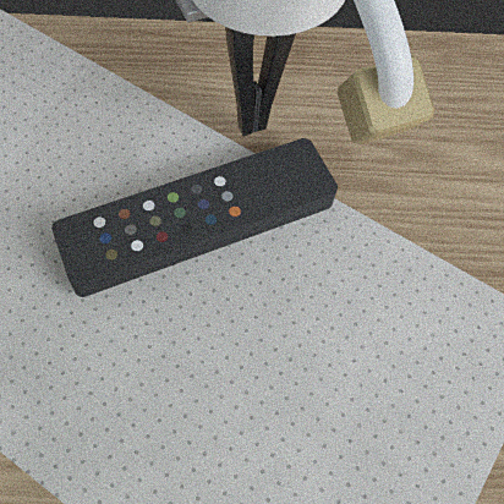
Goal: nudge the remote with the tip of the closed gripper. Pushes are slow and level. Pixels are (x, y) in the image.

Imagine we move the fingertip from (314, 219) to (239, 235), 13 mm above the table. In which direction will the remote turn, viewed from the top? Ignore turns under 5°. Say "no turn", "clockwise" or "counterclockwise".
no turn
